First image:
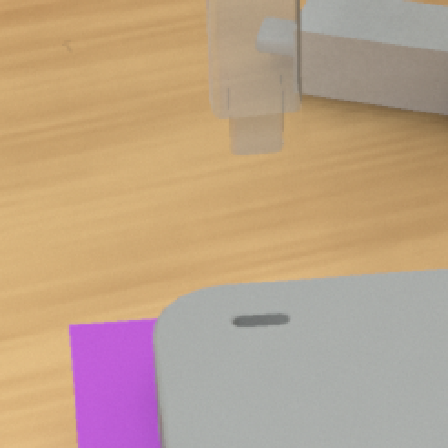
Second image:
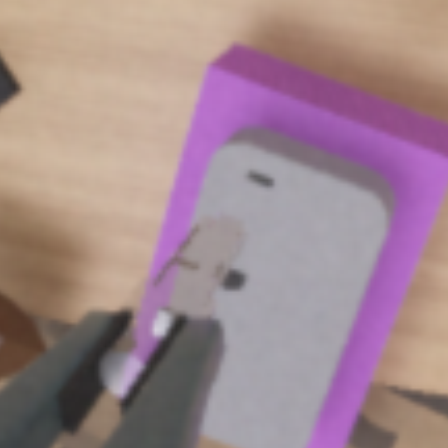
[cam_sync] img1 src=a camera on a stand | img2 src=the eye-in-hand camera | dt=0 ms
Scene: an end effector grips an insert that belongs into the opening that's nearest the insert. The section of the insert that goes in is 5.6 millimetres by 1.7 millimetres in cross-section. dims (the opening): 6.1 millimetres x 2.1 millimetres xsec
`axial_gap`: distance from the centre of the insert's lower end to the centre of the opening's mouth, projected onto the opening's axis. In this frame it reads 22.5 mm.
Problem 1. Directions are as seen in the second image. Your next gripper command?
Roll the insert 3° clockwise, as seen from its tail end. Then guide it straight in.
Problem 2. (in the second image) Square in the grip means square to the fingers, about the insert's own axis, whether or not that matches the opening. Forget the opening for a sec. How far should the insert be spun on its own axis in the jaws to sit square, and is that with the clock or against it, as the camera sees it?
18 degrees against the clock
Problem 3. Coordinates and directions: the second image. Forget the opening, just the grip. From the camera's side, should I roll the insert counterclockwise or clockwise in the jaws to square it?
counterclockwise
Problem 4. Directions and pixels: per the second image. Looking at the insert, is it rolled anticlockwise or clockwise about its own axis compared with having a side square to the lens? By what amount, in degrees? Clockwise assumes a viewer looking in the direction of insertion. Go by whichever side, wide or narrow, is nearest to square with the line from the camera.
Hard to tell from this view: somewhere between 9° anticlockwise and 48° anticlockwise. A closer look or another angle would help.
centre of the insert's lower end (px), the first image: (257, 149)
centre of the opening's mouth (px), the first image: (261, 318)
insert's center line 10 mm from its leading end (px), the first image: (255, 70)
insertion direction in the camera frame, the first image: [-0.03, 0.75, 0.67]
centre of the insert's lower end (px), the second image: (231, 220)
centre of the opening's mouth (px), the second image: (260, 179)
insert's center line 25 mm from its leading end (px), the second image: (191, 277)
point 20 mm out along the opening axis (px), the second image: (234, 215)
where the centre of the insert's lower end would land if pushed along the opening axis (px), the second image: (260, 179)
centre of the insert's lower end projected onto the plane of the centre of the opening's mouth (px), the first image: (261, 317)
